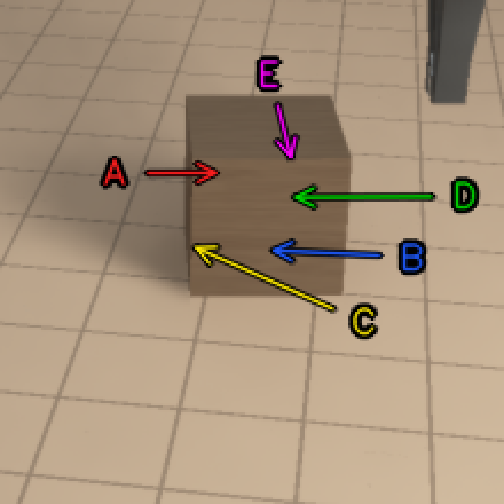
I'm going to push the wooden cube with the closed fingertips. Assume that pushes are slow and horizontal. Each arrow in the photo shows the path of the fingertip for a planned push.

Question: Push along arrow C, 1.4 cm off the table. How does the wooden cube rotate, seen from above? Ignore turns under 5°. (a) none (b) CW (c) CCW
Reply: b
